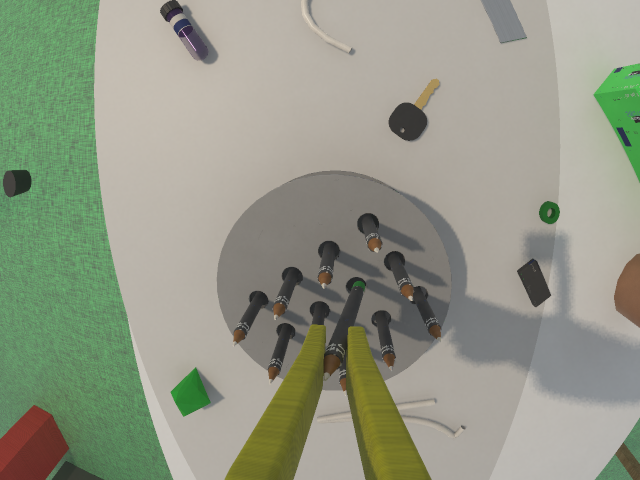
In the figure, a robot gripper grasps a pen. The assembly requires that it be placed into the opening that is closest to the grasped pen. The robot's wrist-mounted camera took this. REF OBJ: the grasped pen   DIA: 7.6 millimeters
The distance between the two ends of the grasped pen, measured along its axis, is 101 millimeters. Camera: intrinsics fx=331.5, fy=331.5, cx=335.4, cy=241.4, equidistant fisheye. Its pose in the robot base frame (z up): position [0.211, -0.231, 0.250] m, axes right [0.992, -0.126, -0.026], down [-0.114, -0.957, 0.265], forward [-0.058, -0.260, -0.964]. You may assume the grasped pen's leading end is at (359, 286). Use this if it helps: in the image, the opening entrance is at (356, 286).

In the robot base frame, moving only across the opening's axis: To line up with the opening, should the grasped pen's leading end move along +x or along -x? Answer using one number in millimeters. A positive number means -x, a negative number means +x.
2.0

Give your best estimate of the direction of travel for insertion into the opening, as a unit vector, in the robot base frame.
[0.00, 0.00, -1.00]

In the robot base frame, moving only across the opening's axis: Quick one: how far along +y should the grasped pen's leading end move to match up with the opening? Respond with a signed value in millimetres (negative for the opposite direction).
-5.6

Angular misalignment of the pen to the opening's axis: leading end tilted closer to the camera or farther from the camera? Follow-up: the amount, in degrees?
5° farther

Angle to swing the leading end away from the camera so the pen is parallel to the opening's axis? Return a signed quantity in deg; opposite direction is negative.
-5

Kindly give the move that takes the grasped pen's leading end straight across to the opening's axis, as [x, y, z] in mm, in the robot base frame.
[-2.0, -5.6, 0.0]

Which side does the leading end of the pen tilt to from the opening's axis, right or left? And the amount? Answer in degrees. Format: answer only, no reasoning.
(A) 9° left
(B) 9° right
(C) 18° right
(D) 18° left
B

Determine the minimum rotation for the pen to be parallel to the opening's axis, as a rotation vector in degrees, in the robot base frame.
[5, 8, 0]

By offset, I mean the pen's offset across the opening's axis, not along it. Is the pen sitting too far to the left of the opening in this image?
No

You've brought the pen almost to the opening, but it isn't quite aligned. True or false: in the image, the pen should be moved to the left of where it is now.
True

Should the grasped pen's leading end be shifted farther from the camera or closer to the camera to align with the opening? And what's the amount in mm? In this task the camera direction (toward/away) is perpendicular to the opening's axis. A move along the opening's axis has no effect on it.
5.6 mm farther

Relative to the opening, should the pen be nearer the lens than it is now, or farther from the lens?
Farther
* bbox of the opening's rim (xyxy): [346, 277, 366, 296]
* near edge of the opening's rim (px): (355, 277)
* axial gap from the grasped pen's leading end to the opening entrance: 12.6 mm
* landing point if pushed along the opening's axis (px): (358, 278)
